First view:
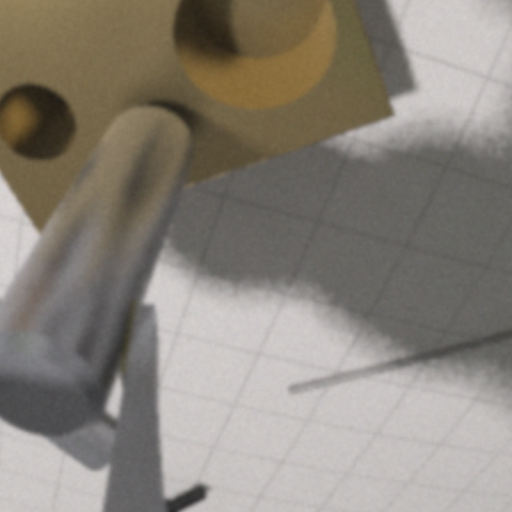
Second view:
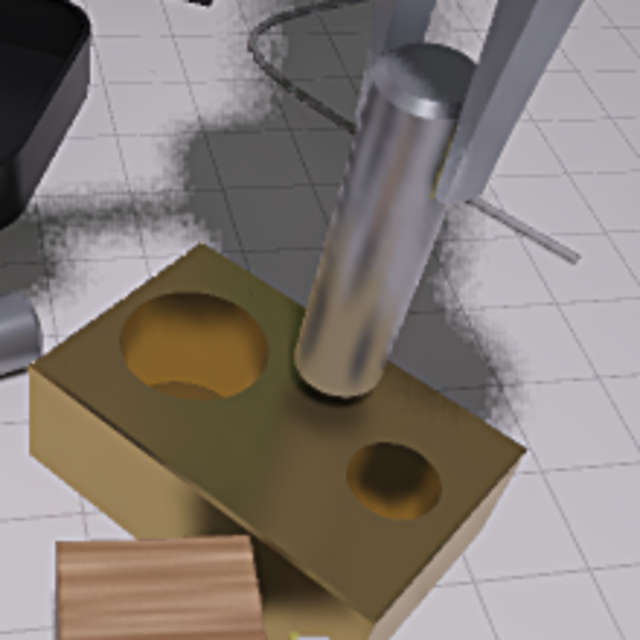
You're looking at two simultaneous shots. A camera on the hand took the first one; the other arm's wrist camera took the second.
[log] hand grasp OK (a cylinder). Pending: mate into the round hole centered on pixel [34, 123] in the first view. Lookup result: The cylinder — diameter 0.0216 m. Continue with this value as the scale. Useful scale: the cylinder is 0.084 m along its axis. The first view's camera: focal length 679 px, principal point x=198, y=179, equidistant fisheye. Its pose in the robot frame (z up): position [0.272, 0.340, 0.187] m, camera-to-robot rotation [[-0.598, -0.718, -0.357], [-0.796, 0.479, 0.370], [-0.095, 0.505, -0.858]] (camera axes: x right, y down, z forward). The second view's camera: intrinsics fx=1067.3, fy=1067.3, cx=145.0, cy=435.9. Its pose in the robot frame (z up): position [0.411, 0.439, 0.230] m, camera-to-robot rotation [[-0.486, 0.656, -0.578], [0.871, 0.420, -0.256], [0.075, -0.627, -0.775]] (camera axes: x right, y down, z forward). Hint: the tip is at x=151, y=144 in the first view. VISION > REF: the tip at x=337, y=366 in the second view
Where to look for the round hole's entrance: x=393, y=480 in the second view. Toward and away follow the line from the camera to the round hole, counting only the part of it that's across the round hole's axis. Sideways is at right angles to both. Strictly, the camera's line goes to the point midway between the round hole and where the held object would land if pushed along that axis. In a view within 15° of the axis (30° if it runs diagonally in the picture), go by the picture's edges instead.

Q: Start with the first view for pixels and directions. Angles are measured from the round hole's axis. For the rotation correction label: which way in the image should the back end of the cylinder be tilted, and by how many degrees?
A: Right, 3.7°

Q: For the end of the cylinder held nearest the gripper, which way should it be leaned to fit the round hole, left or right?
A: right

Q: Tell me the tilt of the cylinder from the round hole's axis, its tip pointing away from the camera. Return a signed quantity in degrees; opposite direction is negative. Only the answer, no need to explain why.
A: 0.3

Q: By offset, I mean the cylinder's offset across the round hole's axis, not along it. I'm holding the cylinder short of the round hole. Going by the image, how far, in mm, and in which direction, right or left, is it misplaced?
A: 28.5 mm, right

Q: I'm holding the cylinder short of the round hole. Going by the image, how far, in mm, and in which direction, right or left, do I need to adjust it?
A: 28.5 mm, left

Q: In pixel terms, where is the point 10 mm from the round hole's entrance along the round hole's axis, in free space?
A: x=22, y=140

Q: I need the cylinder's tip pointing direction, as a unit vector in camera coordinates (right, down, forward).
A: [0.15, -0.47, 0.87]

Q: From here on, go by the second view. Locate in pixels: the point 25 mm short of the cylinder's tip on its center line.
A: x=360, y=296

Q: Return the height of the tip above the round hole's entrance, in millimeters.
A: 6.0

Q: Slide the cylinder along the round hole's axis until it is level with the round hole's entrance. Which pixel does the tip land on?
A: x=331, y=382

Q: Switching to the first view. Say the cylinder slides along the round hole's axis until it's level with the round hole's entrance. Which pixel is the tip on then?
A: x=155, y=133
